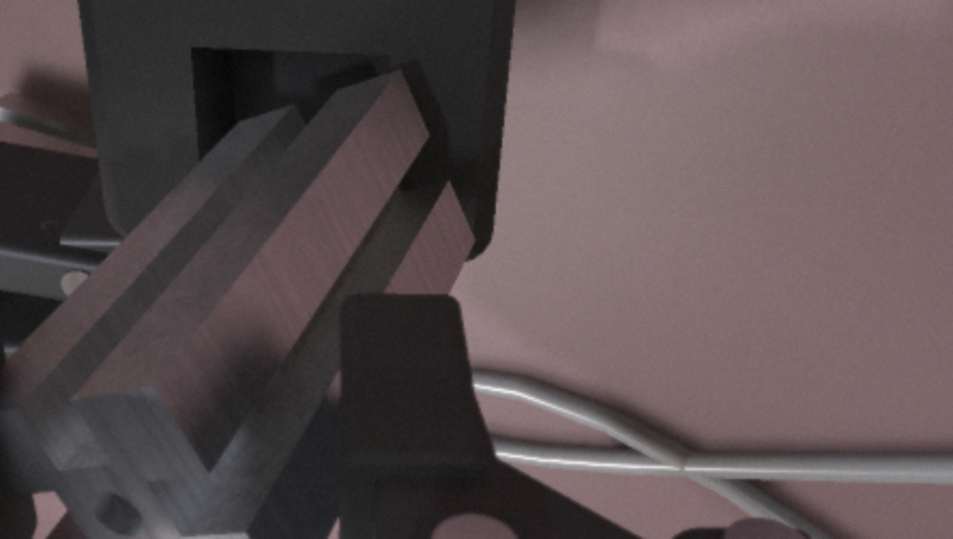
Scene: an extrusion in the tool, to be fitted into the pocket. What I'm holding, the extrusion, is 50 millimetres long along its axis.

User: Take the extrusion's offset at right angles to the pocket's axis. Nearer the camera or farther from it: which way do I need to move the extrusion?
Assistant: Nearer the camera.
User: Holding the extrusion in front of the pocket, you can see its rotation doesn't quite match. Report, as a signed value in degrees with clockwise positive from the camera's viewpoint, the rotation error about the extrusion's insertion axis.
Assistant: -26 degrees
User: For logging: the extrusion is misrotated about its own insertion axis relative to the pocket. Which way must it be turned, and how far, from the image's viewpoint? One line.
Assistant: clockwise 26 degrees
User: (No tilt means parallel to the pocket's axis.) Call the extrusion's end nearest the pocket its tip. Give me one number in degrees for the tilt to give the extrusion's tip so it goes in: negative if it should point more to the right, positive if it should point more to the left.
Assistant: +13°
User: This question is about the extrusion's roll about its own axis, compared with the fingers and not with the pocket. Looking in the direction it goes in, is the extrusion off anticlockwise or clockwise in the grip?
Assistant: anticlockwise
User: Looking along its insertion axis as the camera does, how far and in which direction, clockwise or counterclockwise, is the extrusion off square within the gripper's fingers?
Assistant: It's 27° counterclockwise off square in the fingers.
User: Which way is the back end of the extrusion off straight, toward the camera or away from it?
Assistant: Away from the camera, by 6°.
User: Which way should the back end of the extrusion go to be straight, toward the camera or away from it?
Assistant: Toward the camera, by 6°.
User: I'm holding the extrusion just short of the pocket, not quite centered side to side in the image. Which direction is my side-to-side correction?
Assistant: Leftward.
